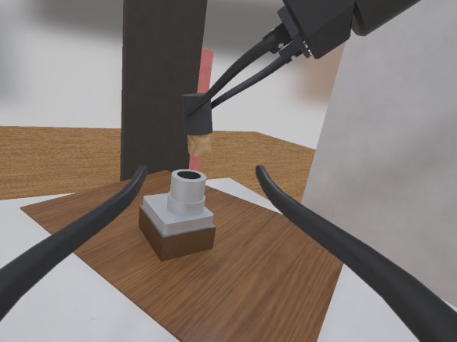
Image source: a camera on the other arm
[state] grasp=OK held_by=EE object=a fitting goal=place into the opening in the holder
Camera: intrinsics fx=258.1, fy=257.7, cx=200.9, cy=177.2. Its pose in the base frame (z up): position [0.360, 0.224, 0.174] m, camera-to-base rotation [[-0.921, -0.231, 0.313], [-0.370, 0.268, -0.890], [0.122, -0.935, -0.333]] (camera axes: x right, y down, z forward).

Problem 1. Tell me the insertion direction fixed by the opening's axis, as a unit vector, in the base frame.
[0.00, 0.00, -1.00]
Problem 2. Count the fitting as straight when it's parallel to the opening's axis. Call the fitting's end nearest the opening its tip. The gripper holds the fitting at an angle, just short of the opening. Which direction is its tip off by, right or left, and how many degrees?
Right, 10 degrees
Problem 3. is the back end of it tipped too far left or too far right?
left
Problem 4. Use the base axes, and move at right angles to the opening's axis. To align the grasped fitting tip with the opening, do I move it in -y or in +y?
+y
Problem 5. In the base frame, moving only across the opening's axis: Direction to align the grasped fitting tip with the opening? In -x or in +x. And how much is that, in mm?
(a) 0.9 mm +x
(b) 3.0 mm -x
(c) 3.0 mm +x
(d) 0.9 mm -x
c
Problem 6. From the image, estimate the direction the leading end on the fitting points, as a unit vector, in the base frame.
[-0.14, -0.12, -0.98]
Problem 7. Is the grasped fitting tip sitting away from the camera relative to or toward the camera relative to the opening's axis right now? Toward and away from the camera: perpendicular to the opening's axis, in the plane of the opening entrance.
Away
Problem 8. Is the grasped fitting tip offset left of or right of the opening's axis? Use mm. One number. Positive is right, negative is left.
+8.9
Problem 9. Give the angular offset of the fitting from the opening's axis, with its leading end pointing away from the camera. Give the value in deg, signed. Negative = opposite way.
+3
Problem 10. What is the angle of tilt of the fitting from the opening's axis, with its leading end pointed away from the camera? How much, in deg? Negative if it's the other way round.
+3
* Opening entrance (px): (189, 174)
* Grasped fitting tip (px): (199, 153)
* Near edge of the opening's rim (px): (188, 178)
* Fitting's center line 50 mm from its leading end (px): (197, 107)
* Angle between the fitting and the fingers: 58°
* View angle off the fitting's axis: 73°
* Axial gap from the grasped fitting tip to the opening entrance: 22.2 mm
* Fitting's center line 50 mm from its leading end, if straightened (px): (205, 107)
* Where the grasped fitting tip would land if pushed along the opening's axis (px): (197, 171)
